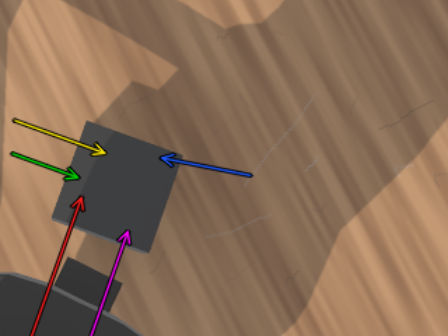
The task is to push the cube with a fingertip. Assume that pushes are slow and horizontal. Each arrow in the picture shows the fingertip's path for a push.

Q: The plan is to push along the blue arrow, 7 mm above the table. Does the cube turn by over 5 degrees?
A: Yes
